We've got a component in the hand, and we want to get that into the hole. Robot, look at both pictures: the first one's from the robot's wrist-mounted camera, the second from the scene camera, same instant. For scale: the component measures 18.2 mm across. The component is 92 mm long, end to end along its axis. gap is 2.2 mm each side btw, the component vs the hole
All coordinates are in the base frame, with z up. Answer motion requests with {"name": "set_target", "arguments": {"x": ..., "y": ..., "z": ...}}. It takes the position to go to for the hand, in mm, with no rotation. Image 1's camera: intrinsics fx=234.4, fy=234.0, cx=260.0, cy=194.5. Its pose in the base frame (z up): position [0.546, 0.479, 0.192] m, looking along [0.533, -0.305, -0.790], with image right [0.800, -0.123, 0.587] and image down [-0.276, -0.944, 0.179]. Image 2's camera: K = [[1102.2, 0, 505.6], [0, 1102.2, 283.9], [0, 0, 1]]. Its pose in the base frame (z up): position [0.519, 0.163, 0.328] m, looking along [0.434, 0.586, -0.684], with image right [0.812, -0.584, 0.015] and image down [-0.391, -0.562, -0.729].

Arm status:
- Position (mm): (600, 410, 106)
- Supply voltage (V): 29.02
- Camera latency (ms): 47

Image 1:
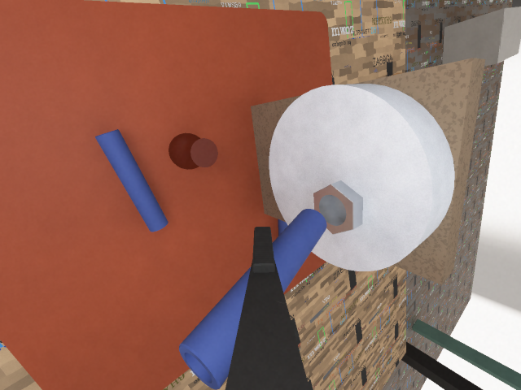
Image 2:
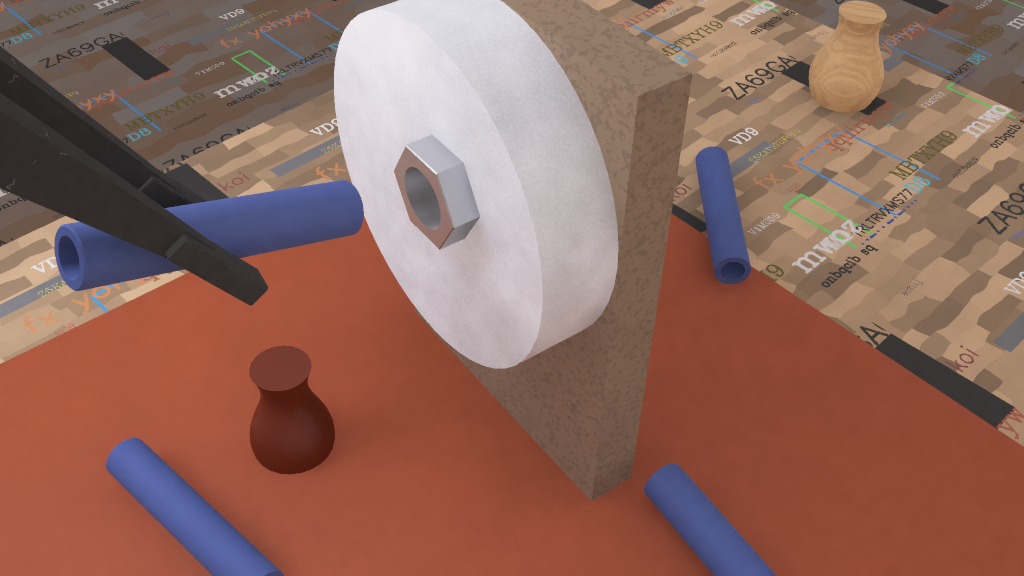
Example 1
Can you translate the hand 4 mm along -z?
{"name": "set_target", "arguments": {"x": 600, "y": 410, "z": 102}}

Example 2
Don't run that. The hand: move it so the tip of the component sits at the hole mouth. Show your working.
Now at (600, 410, 106)
Move by (27, -3, -6)
x: 600 + 27 = 627
y: 410 - 3 = 407
z: 106 - 6 = 100
Answer: {"name": "set_target", "arguments": {"x": 627, "y": 407, "z": 100}}
